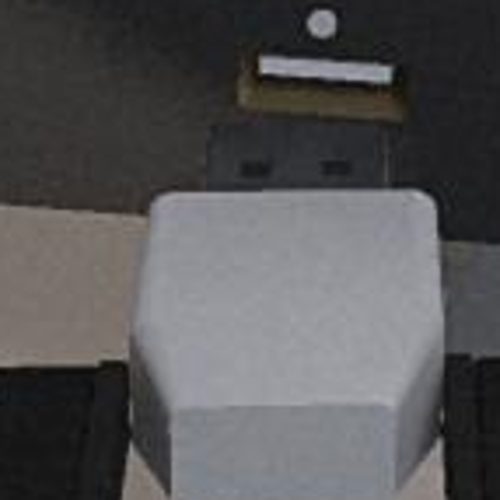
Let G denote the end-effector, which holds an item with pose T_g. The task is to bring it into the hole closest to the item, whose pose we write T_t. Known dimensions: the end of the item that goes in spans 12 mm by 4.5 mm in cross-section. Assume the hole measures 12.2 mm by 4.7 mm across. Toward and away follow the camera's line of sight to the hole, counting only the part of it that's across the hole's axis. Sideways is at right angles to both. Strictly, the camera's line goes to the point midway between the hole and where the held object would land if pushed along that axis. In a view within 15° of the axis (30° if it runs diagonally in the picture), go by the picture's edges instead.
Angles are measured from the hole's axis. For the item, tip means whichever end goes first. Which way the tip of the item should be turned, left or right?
It should be turned to the right.
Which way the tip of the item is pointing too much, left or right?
It points too much to the left.
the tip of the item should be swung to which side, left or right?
right
